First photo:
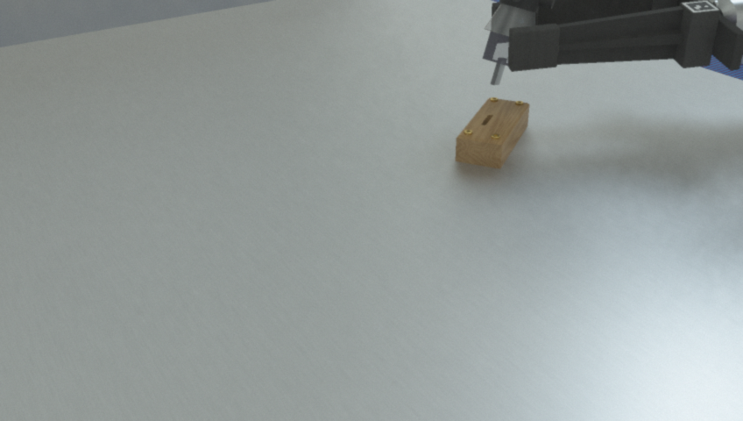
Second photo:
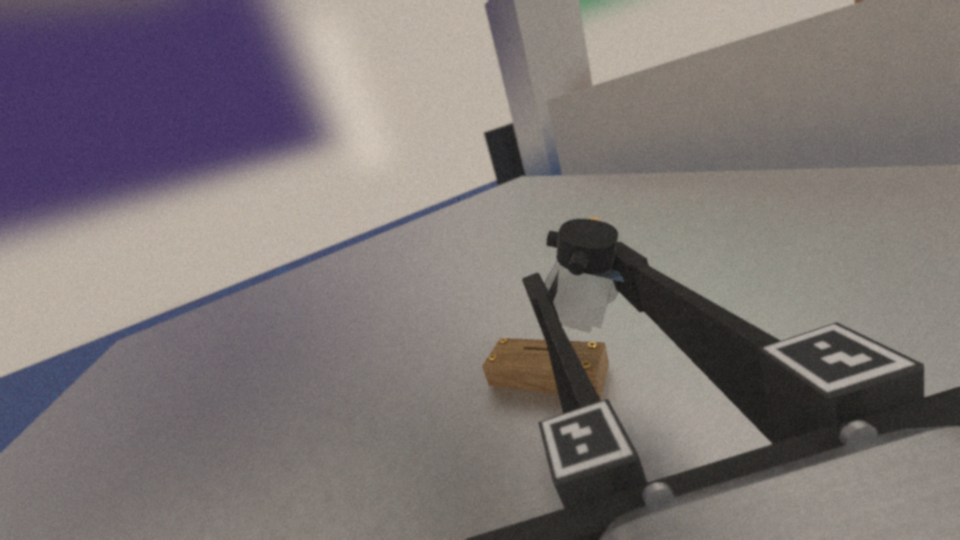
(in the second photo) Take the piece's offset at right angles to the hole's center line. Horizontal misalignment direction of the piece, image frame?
right
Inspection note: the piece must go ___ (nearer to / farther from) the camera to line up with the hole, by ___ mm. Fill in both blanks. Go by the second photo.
Farther from, 7.6 mm
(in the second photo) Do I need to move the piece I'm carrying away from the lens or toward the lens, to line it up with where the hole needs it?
I need to move it away from the lens.
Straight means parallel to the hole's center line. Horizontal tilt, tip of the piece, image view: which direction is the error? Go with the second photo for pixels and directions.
Left
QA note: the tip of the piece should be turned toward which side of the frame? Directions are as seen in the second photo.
Right
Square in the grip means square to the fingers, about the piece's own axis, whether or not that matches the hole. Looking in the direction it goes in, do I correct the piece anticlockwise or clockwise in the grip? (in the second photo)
anticlockwise
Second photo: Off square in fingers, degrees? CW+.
+34°
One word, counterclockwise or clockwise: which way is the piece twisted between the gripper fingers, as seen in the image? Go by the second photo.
clockwise
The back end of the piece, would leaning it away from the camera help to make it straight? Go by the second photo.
Yes
